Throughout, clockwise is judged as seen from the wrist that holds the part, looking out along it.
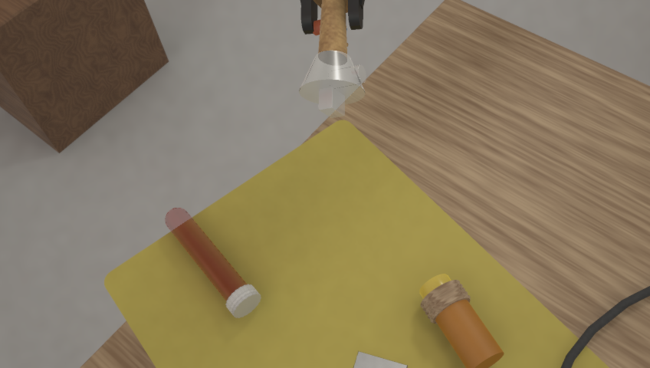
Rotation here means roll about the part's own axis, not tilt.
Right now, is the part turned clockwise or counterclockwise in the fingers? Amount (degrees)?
16 deg clockwise
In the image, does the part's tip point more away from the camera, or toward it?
Toward
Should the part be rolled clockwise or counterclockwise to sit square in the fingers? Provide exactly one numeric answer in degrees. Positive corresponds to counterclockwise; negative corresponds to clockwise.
+16
